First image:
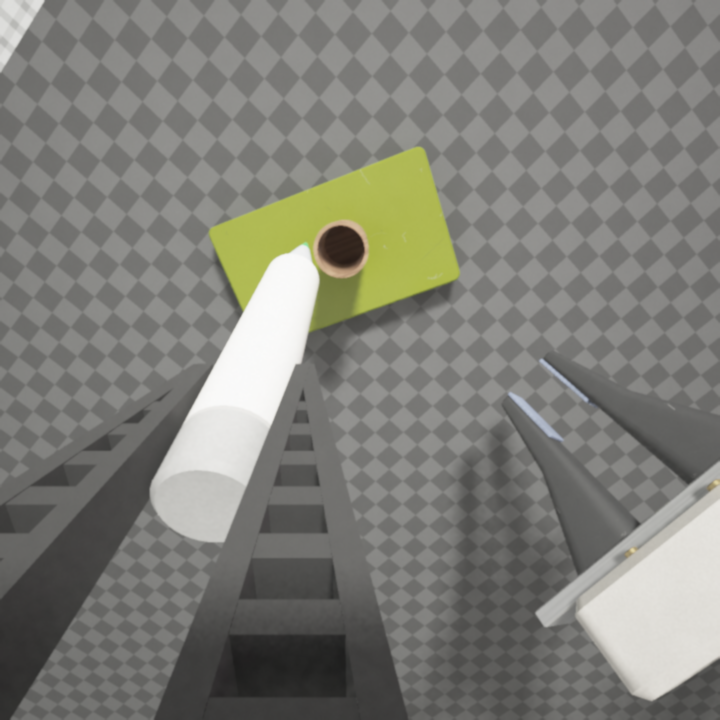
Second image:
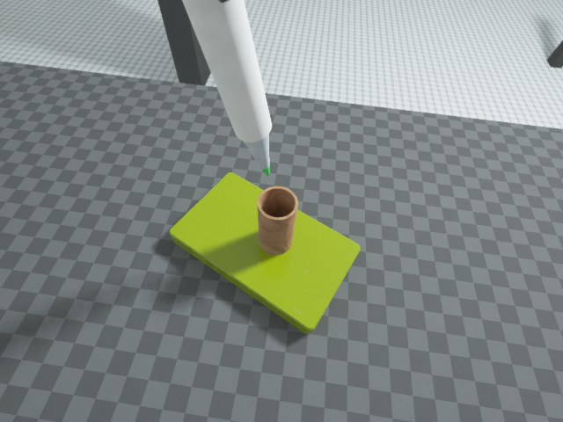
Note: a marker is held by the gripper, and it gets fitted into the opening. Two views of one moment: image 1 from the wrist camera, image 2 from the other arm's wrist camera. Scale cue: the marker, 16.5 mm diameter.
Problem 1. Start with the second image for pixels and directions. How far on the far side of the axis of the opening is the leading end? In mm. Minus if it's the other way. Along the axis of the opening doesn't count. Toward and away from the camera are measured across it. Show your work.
Leading end at [267, 174], opening at [277, 202]
Gap along the axis ≈ 8.6 mm
Pushed straight in, it lands at [267, 184]
Its miss has a component of 17.5 px away from the camera
Scale that way ≈ 1.42 px/mm
Offset = 17.5 / 1.42 = 12.3 mm
=> 12.3
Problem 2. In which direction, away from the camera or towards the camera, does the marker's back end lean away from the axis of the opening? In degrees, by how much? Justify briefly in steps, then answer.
Leading end at [267, 174]
50 mm back along its center line: [247, 109]
If it were straight, that would be at [268, 97]
The difference has a component of 10.5 px towards the camera
At about 1.56 px/mm, that's 10.5 / 1.56 = 6.7 mm
Its back end leans asin(6.7 / 50) = 8° that way, so its leading end points away from the camera
=> 8° towards
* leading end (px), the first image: [305, 244]
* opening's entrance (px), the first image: [341, 250]
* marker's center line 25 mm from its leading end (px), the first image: [298, 265]
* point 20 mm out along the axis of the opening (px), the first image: [338, 254]
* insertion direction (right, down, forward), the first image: [0.01, -0.31, 0.95]
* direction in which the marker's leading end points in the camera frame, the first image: [0.00, -0.51, 0.86]
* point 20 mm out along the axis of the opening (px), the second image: [279, 179]
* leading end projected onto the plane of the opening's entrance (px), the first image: [308, 243]
